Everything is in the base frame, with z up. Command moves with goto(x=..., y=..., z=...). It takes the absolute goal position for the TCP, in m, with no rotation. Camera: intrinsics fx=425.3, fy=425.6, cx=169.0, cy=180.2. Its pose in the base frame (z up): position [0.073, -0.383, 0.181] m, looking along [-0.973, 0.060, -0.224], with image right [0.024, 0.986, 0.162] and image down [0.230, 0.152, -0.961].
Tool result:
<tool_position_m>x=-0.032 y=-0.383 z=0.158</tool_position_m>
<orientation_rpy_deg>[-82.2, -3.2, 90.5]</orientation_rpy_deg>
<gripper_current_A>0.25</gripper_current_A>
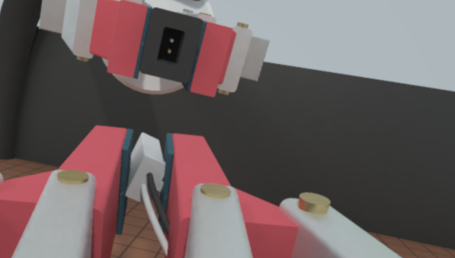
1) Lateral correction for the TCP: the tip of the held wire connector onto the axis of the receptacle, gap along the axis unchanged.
goto(x=-0.029, y=-0.380, z=0.186)
